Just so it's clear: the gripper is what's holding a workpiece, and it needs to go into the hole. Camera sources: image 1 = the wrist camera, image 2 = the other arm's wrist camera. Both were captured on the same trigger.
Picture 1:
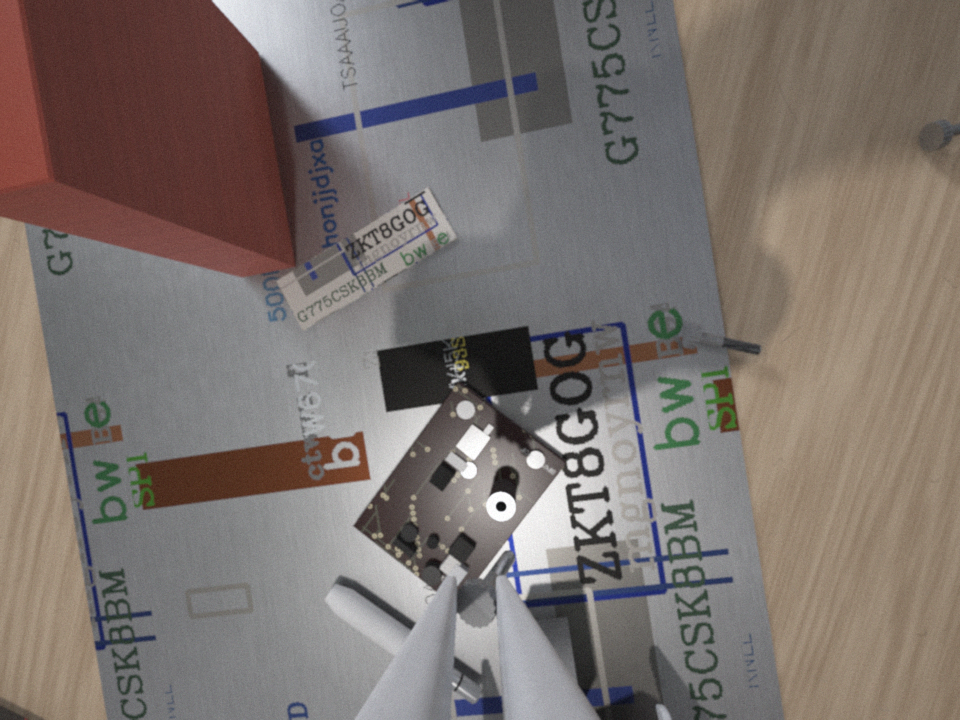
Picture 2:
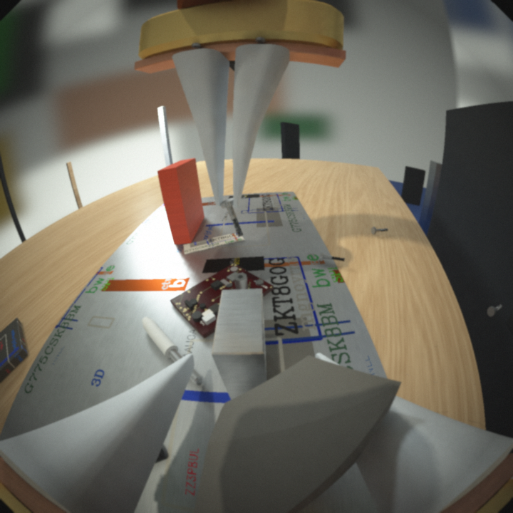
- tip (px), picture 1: (509, 556)
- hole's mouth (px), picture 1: (501, 506)
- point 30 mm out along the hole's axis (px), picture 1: (495, 543)
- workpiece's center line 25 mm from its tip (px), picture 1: (475, 605)
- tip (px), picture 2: (240, 235)
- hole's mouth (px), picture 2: (240, 276)
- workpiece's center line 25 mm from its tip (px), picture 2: (227, 201)
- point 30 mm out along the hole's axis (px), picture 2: (236, 242)
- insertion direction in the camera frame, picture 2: [0.06, 0.84, 0.54]
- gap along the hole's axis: 35.6 mm
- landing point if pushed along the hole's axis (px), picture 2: (245, 277)
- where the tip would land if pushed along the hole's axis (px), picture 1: (512, 510)
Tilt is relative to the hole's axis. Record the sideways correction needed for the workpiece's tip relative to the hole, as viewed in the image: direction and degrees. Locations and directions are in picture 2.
Left, 14°
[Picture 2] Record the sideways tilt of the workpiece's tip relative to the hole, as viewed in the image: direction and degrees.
Right, 14°
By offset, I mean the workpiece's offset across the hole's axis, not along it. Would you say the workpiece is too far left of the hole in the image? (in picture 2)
No
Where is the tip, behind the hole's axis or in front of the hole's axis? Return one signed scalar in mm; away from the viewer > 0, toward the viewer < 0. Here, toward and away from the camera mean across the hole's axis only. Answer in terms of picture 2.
-2.2
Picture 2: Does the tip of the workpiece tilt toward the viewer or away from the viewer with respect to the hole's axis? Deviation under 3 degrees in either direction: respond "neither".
toward
